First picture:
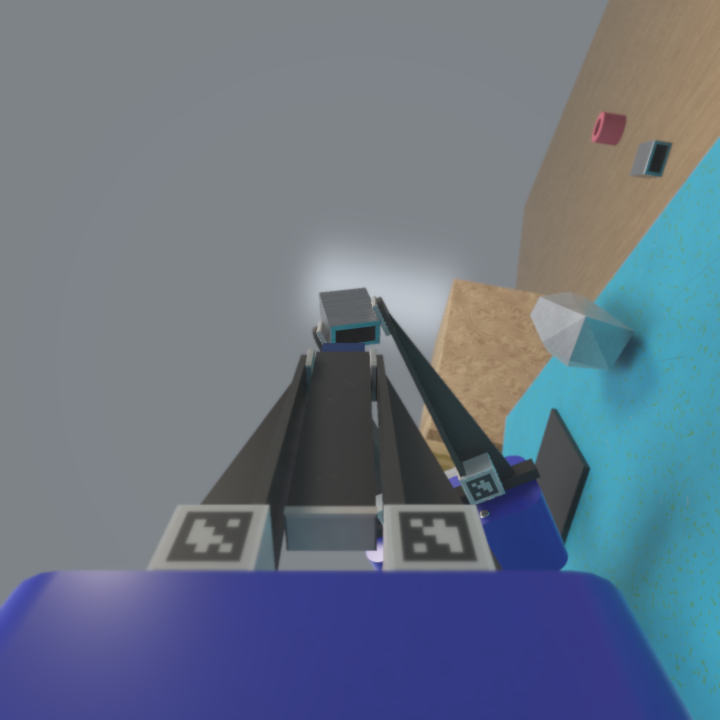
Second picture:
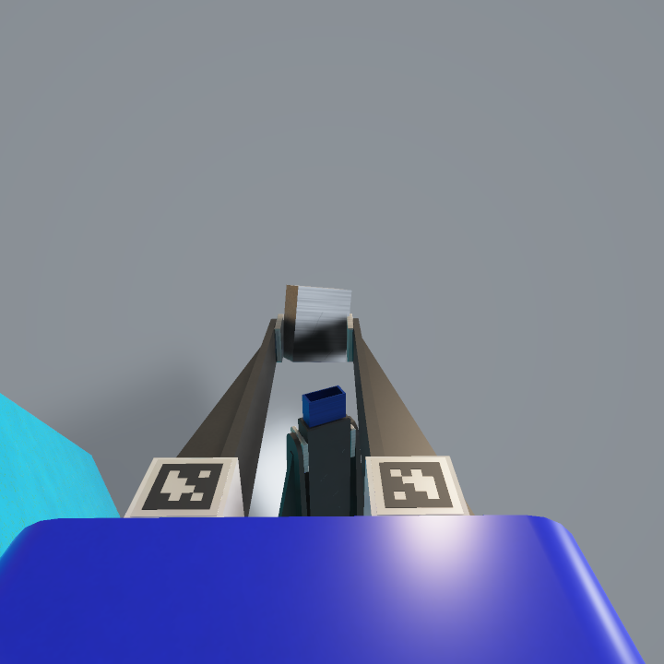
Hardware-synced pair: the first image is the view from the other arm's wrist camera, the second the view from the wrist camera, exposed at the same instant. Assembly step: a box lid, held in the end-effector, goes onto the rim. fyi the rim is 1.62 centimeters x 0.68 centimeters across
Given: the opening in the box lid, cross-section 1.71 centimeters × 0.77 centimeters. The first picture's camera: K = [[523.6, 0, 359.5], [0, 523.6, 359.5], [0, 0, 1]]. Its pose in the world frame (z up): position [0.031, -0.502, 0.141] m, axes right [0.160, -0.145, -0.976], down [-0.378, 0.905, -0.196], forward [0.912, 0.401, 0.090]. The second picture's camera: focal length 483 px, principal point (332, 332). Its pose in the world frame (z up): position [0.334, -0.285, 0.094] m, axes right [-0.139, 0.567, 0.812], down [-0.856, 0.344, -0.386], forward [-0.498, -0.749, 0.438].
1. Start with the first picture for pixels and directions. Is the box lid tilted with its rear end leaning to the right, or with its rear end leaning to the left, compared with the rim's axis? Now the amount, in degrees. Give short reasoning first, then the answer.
Leading end at (355, 335)
20 mm back along its center line: (345, 310)
If it were straight, that would be at (356, 319)
The difference has a component of 10.5 px to the left
At about 2.23 px/mm, that's 10.5 / 2.23 = 4.7 mm
Its rear end leans asin(4.7 / 20) = 14° that way, so its leading end points to the right
Answer: Left, 14°
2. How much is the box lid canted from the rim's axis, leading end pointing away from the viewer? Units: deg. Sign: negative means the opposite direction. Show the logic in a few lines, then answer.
Leading end at (355, 335)
20 mm back along its center line: (345, 310)
If it were straight, that would be at (356, 319)
The difference has a component of 10.1 px toward the viewer
At about 2.11 px/mm, that's 10.1 / 2.11 = 4.8 mm
Its rear end leans asin(4.8 / 20) = 14° that way, so its leading end points away from the viewer
Answer: 14
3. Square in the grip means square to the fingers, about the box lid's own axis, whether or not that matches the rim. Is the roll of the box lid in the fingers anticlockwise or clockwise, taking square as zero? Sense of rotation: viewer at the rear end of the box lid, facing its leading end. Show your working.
Across its leading end, its midline runs from (330, 339) to (380, 332)
Square in the fingers, that would run from (333, 347) to (378, 323)
So it's rolled about 26° anticlockwise
Answer: Anticlockwise
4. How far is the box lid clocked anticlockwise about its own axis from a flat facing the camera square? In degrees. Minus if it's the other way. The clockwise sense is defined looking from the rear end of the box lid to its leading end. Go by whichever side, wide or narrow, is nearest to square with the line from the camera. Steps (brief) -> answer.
Across its leading end, its midline runs from (330, 339) to (380, 332)
Square to the camera, that would run from (331, 344) to (379, 326)
So it's rolled about 17° anticlockwise
Answer: 17
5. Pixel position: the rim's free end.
(344, 351)
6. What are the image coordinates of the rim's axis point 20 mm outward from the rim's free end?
(345, 332)
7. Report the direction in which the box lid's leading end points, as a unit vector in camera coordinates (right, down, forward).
[0.22, 0.61, -0.76]
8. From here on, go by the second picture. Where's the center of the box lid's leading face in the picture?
(313, 359)
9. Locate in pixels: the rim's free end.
(324, 393)
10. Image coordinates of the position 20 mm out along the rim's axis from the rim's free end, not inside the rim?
(323, 349)
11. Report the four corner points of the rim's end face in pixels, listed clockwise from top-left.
(302, 394), (338, 385), (345, 393), (308, 403)
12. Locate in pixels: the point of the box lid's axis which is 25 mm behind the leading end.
(318, 293)
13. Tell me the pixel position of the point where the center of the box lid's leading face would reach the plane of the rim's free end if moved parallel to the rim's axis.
(314, 396)
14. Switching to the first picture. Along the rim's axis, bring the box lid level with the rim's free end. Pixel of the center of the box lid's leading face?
(355, 351)
